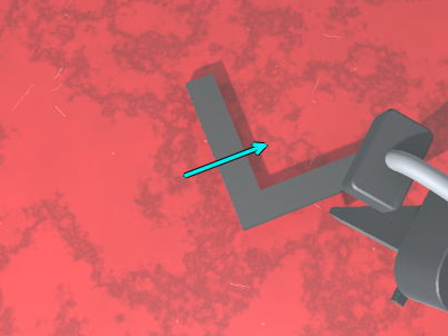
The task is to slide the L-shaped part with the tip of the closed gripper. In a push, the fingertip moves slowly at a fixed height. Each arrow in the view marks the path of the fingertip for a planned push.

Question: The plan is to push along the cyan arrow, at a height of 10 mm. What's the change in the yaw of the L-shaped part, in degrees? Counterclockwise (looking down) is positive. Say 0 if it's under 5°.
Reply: -13
